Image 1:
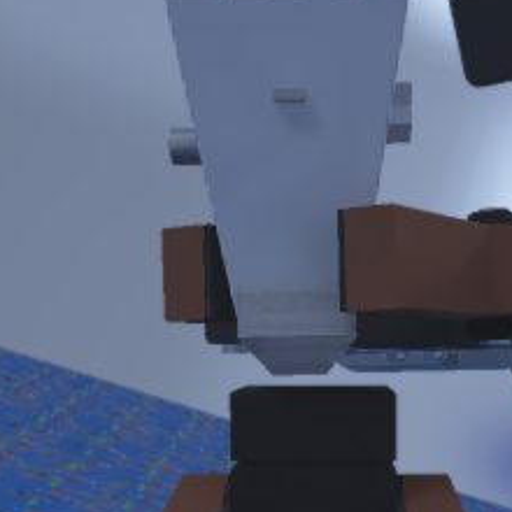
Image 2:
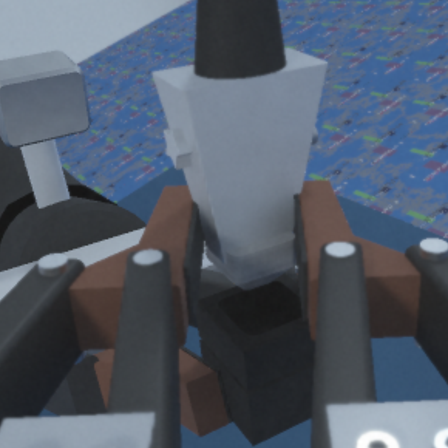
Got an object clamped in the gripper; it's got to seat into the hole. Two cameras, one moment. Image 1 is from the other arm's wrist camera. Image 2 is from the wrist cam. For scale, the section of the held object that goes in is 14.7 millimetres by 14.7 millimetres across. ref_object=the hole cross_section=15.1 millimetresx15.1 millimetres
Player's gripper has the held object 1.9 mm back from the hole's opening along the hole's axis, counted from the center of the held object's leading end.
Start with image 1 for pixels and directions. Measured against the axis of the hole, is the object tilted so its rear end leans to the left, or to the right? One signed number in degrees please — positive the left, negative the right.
1.3

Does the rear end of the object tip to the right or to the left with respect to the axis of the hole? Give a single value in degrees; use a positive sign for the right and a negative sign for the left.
-1.3
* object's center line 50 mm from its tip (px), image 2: (239, 38)
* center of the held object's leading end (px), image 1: (300, 375)

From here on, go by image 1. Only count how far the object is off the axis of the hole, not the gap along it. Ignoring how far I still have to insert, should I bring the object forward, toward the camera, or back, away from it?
I should bring it back.

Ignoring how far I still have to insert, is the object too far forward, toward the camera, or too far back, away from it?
It's too far forward.
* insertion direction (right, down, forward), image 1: [0.00, 0.99, 0.12]
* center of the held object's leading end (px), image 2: (251, 278)

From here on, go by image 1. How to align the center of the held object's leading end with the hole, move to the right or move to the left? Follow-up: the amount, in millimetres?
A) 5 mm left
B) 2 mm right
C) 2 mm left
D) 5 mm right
B

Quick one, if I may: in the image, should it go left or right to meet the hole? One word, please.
right
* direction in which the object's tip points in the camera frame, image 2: [0.03, 0.89, 0.45]
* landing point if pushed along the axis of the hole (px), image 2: (252, 286)
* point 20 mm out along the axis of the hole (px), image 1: (314, 237)
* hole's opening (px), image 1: (315, 387)

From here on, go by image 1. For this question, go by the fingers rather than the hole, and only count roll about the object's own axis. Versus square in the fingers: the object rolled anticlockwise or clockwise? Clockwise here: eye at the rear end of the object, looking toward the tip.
anticlockwise
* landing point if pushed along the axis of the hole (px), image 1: (300, 389)
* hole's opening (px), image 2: (264, 306)
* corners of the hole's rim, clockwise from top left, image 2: (213, 302), (276, 278), (316, 311), (249, 338)
